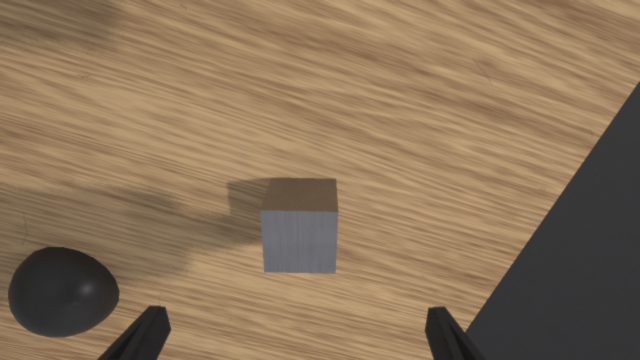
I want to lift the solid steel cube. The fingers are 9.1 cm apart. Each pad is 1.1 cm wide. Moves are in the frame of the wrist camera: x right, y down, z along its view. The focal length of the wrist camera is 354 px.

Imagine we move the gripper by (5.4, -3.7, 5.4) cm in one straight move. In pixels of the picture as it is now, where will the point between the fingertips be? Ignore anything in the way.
(409, 204)

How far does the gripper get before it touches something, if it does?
About 5.6 cm

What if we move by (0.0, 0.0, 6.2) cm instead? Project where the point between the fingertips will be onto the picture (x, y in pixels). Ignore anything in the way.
(304, 272)
